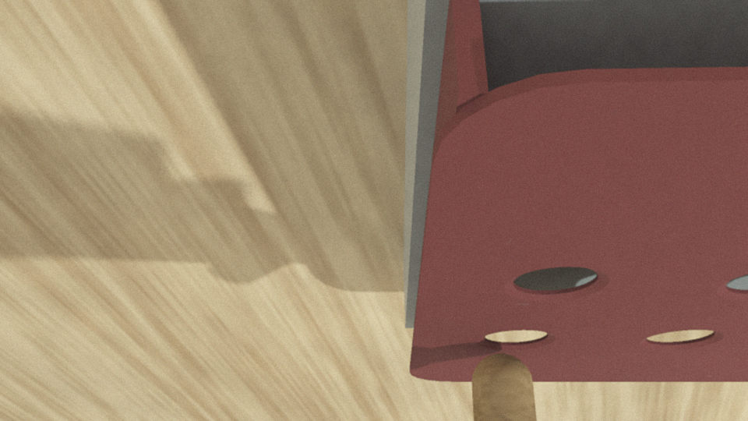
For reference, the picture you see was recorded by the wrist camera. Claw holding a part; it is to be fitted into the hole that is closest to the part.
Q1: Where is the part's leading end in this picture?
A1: (499,354)

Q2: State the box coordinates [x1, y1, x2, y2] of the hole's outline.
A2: [484, 332, 548, 348]

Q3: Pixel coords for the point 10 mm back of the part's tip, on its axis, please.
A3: (503,397)

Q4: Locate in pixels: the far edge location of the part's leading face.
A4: (500,355)

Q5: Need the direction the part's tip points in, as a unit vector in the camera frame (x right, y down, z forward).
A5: [0.01, -0.91, 0.42]

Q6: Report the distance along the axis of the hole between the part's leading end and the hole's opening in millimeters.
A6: 2.1 mm

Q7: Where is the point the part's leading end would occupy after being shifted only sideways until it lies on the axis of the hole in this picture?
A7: (517,349)

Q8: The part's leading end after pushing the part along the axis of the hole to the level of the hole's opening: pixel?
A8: (499,345)

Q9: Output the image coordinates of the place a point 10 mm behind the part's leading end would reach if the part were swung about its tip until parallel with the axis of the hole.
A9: (503,397)

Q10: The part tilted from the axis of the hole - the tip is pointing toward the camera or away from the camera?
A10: Toward

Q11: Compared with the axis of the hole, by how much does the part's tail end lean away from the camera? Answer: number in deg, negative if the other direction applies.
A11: +2

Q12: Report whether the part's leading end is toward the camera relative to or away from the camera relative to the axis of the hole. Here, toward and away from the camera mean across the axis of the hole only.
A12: Away

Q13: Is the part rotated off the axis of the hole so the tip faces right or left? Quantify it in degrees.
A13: Right, 1°

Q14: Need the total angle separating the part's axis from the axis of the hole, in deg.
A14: 2°
